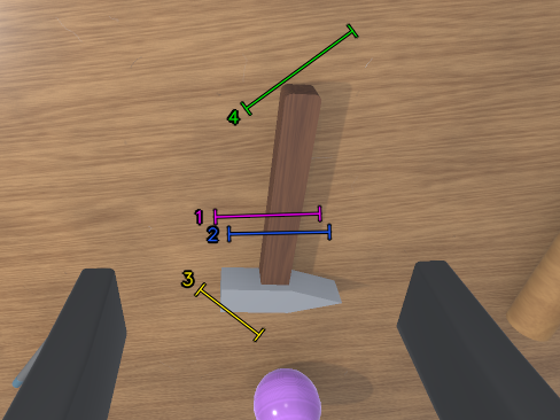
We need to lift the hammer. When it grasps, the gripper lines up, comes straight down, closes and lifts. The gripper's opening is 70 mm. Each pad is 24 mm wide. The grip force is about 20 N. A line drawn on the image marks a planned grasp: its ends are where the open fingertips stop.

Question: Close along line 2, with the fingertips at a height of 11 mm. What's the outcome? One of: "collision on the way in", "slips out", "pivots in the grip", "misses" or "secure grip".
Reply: secure grip
